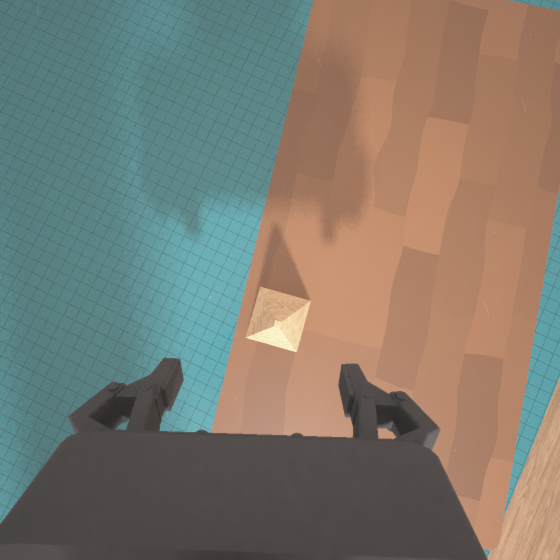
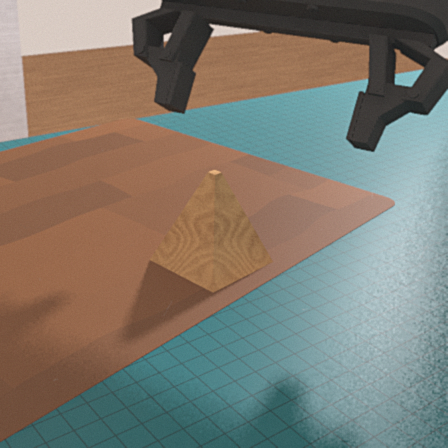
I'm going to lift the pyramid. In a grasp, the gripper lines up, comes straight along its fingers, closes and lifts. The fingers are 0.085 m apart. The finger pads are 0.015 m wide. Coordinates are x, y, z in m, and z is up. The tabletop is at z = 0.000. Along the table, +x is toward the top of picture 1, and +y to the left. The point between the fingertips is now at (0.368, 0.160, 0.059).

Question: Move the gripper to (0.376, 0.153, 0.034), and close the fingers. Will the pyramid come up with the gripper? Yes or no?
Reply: No
